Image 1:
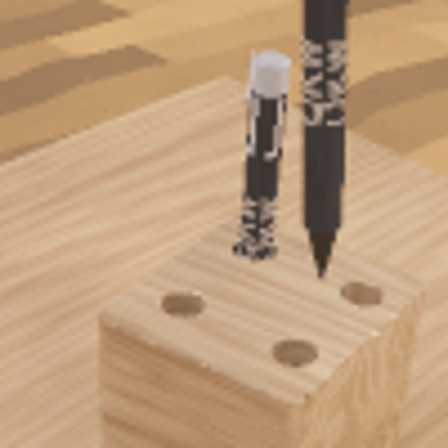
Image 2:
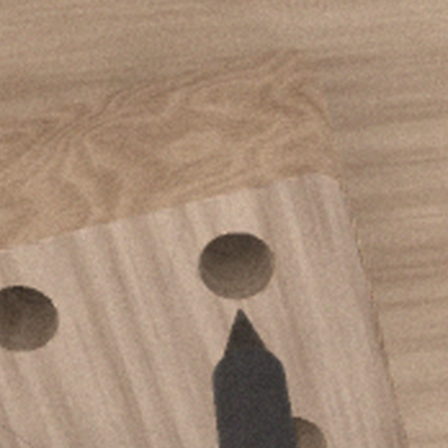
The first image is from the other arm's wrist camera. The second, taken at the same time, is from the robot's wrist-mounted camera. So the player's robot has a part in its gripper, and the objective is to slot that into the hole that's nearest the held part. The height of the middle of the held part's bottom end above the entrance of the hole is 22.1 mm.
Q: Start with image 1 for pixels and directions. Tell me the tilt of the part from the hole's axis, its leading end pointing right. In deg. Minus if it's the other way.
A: 5
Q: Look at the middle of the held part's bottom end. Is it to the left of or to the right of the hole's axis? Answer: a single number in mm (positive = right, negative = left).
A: 3.9
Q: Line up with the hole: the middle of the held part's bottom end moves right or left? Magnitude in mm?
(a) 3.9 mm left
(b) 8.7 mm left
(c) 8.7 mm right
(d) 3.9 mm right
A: a
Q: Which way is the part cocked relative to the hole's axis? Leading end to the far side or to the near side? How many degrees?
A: 1° to the near side
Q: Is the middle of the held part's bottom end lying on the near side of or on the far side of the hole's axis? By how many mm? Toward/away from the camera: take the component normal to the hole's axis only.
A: 3.4 mm to the near side
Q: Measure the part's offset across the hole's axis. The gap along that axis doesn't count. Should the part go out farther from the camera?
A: Yes
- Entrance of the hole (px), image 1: (294, 351)
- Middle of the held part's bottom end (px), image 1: (321, 279)
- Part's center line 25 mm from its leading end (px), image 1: (323, 174)
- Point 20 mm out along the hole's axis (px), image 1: (303, 277)
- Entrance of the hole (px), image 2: (236, 267)
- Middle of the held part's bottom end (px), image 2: (240, 312)
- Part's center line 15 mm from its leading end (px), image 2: (249, 384)
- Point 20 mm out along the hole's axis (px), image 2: (241, 340)
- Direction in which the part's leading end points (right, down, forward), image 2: [-0.12, -0.53, 0.84]
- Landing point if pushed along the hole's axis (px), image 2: (235, 233)
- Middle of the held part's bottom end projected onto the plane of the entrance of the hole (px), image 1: (311, 362)
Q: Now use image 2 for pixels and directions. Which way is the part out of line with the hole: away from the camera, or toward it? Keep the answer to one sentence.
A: It is out of line toward the camera.
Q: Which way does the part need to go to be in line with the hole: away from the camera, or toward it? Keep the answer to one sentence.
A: It needs to go away from the camera.
